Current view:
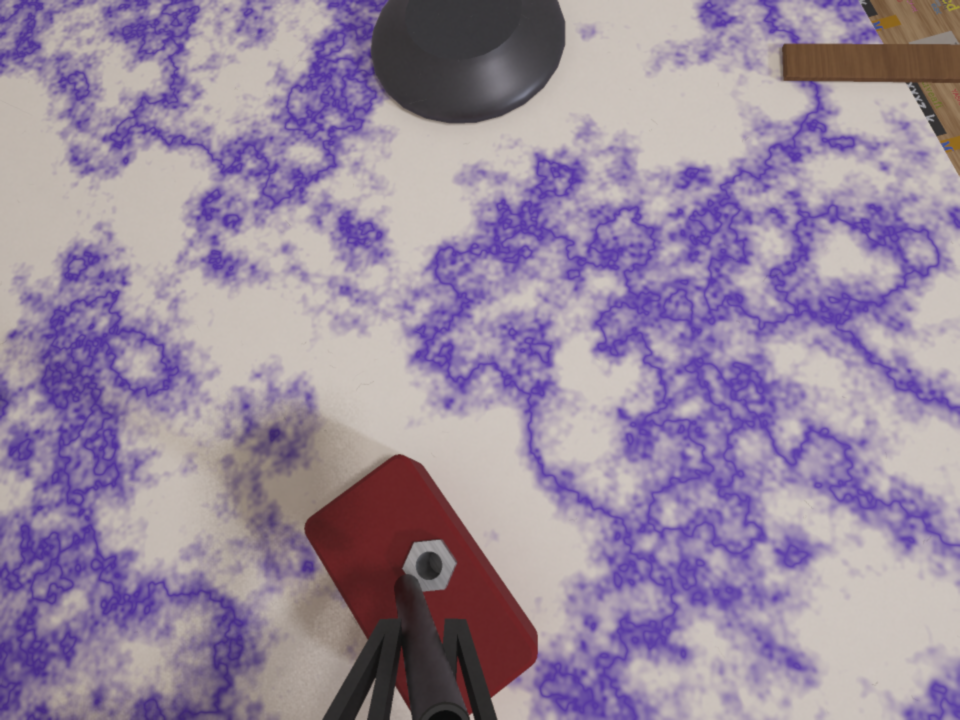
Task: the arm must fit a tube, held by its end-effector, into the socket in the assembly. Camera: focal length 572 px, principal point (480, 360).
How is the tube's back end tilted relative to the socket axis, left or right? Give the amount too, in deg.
Right, 16°
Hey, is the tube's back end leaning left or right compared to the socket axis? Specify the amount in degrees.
Right, 16°
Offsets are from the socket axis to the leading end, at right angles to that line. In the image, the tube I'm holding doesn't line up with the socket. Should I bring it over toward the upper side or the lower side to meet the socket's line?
upper
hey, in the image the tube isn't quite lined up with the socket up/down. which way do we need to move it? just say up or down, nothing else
up
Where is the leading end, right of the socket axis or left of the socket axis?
Left
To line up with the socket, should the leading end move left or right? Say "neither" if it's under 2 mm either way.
Right
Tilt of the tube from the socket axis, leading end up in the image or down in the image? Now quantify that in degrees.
Up, 4°
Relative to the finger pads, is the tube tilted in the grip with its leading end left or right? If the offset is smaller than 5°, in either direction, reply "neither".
Left
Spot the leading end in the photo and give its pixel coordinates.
(406, 587)
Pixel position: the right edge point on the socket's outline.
(442, 565)
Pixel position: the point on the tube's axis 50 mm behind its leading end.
(419, 636)
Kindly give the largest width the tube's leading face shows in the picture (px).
27 px
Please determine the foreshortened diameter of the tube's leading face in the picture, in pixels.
25 px
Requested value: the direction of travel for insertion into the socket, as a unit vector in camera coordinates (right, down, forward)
[0.10, 0.27, 0.96]
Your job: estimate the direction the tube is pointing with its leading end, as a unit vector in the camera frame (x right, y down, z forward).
[-0.17, 0.19, 0.97]
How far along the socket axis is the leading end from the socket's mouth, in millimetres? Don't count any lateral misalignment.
Unclear from nearly end-on: roughly 0 to 18 mm. A side view would help.
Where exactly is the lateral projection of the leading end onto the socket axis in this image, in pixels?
(422, 568)
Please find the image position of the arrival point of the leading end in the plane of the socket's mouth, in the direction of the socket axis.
(414, 583)
